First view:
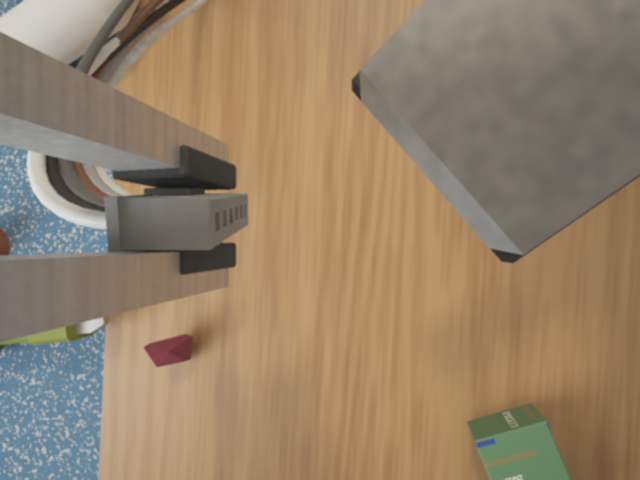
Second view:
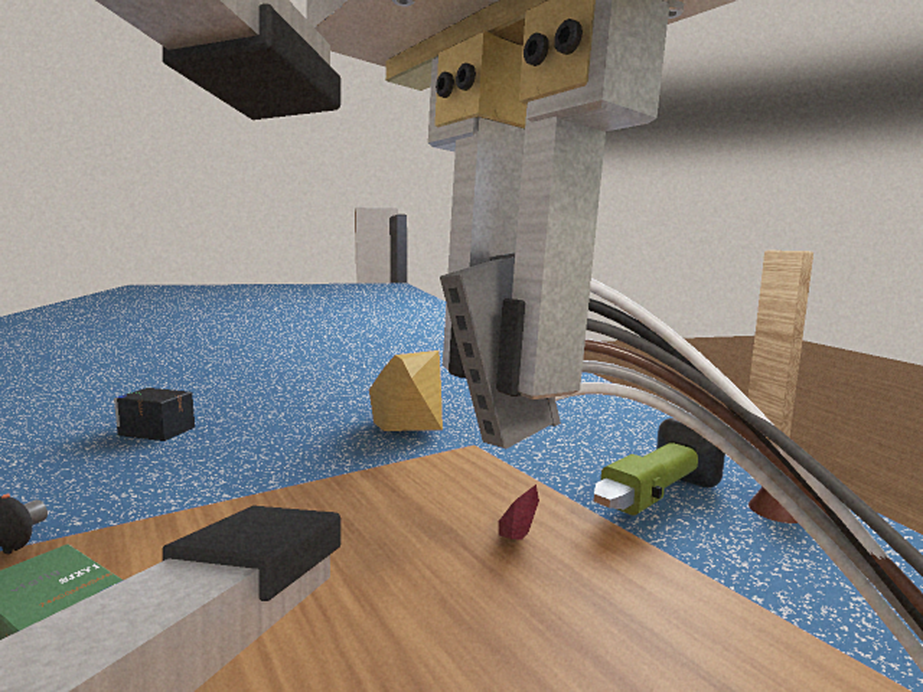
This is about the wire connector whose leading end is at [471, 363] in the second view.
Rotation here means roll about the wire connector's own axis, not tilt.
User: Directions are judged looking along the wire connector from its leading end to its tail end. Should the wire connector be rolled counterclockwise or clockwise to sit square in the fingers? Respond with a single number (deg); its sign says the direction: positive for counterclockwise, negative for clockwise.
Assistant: -8
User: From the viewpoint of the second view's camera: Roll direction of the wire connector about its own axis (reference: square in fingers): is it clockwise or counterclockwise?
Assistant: counterclockwise
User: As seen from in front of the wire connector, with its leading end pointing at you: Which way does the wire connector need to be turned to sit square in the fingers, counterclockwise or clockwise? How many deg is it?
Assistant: clockwise, 8°
